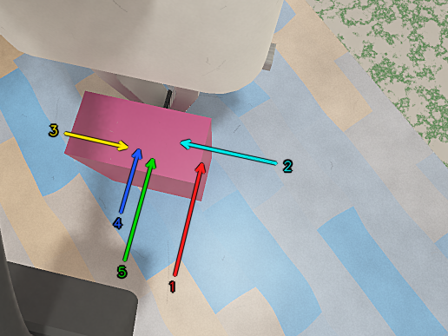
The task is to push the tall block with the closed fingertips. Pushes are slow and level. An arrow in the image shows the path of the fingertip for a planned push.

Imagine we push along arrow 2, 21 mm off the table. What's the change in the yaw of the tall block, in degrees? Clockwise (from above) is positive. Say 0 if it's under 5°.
-17
